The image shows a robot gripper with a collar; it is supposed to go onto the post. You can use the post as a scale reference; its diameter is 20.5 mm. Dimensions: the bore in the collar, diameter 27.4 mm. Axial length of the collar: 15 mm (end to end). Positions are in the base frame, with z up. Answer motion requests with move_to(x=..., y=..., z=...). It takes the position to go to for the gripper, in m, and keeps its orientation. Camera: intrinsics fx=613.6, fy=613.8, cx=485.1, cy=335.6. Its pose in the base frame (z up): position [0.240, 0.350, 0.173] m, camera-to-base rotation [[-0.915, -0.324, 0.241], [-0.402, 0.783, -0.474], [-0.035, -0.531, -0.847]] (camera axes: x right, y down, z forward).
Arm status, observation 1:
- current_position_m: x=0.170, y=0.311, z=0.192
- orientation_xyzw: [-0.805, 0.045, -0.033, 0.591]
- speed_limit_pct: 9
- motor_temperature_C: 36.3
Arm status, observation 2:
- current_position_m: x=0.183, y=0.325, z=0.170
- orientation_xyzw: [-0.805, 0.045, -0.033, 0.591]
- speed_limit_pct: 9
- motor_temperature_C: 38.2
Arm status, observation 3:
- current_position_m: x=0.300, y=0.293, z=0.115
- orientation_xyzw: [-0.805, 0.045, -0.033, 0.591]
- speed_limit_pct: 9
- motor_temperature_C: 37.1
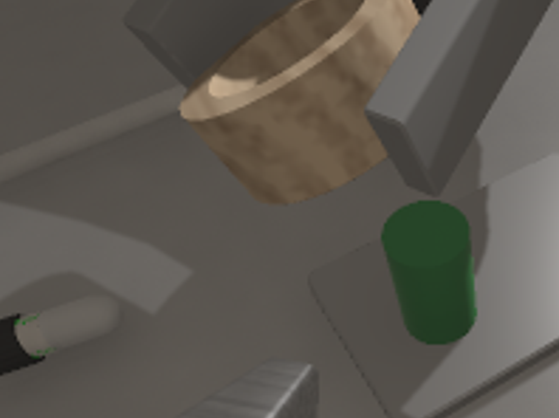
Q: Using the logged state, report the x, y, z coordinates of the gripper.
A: x=0.300, y=0.293, z=0.115
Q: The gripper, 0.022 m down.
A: move_to(x=0.300, y=0.293, z=0.093)
